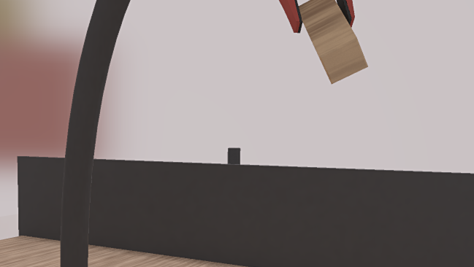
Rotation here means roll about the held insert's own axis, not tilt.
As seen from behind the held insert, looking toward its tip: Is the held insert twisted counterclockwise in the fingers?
no
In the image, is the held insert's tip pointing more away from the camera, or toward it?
toward
